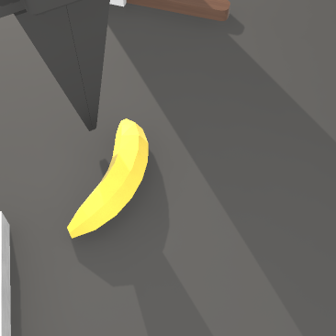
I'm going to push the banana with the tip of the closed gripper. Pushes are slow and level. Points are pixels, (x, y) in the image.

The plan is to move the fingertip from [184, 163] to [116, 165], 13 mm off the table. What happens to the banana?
It slides, and turns counterclockwise by about 20° (seen from above).
